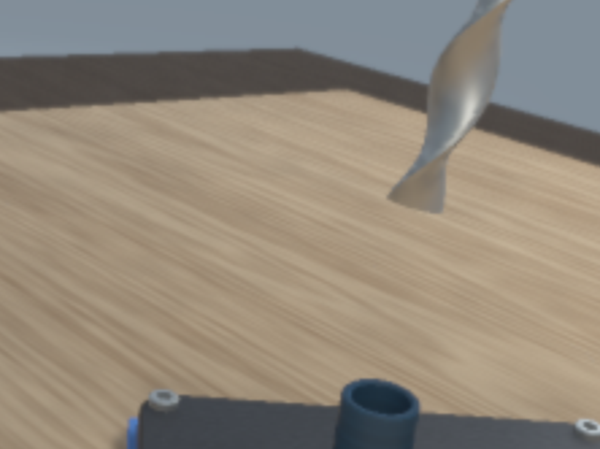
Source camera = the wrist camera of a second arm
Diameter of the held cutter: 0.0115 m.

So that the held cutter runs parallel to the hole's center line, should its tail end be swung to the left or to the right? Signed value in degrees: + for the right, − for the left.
-10.4
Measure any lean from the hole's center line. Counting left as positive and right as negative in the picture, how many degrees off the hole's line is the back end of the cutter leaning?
-10.4°
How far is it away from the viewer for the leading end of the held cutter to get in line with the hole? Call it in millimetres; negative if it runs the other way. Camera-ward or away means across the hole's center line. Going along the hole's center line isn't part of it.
0
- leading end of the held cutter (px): (414, 204)
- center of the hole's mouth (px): (381, 397)
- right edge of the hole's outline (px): (411, 403)
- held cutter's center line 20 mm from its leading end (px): (452, 107)
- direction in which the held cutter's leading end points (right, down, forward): [-0.29, 0.90, 0.31]
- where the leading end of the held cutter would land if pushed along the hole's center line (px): (380, 397)
